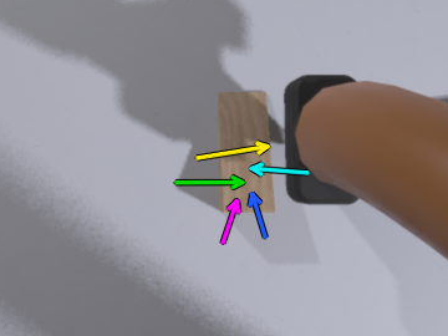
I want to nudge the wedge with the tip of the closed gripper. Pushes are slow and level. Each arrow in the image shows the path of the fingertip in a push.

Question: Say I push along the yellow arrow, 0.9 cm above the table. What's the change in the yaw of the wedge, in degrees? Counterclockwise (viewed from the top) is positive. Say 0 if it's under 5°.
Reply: -37
